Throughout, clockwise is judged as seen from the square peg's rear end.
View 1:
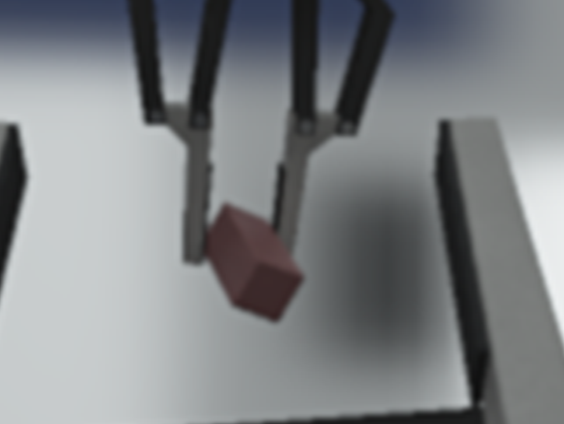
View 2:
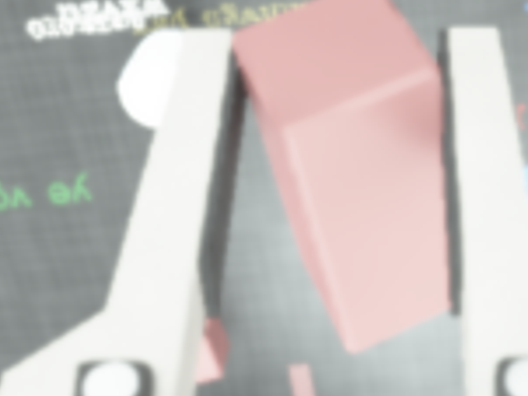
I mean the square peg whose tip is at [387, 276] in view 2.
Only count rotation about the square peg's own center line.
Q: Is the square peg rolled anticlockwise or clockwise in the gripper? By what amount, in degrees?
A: anticlockwise, 23.8°
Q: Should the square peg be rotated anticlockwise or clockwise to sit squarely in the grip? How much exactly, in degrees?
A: clockwise, 23.8°
